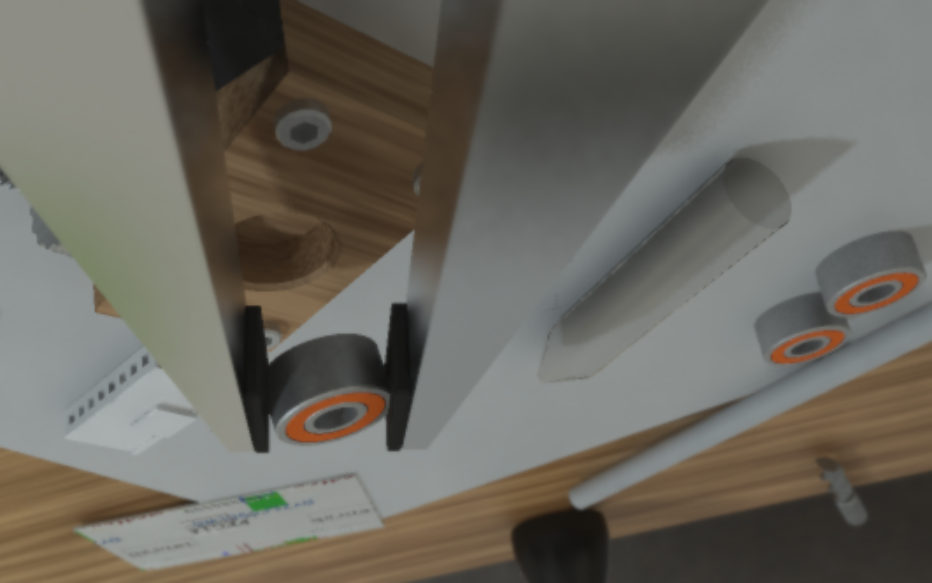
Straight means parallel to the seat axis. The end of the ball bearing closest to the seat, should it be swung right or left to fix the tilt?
It should be swung right.

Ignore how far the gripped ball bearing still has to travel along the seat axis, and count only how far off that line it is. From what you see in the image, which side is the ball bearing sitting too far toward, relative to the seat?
The right

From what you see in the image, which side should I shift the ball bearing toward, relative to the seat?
The left
